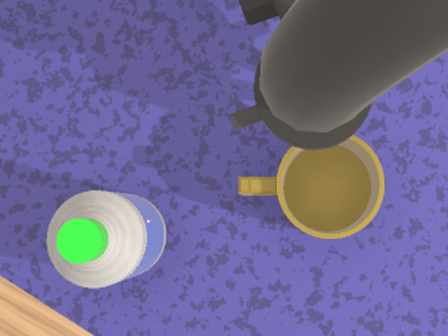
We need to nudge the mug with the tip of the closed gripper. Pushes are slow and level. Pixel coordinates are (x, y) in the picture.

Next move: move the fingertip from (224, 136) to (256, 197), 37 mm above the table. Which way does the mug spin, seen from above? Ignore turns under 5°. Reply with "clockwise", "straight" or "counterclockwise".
counterclockwise

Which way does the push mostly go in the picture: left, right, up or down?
down
